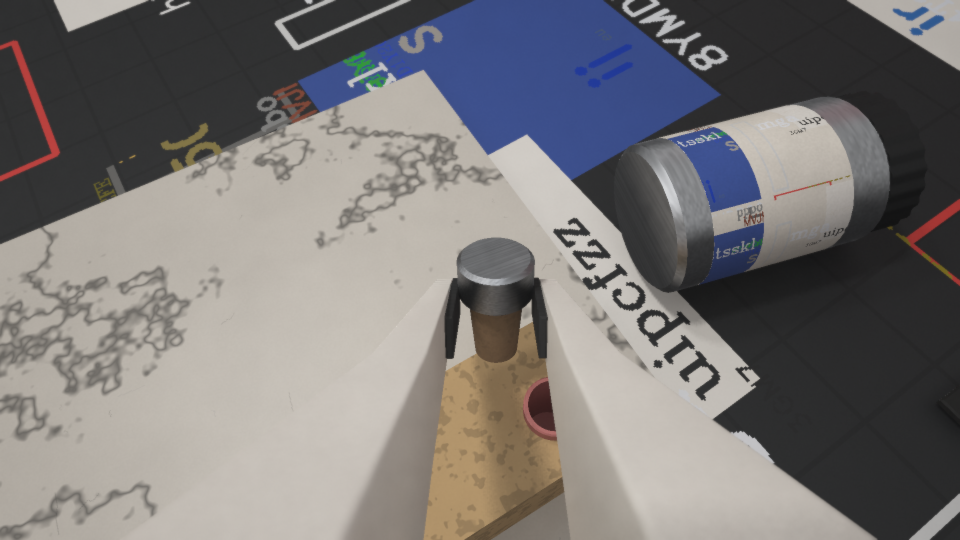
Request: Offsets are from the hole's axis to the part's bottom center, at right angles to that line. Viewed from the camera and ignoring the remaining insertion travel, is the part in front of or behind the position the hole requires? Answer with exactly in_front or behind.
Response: behind
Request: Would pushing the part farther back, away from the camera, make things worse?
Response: Yes
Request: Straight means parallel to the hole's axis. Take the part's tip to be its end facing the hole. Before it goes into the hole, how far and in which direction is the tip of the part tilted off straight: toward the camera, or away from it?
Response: 22° toward the camera
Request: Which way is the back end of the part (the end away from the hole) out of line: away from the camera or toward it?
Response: Away from the camera
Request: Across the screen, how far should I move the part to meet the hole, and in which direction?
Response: 16.0 mm to the right
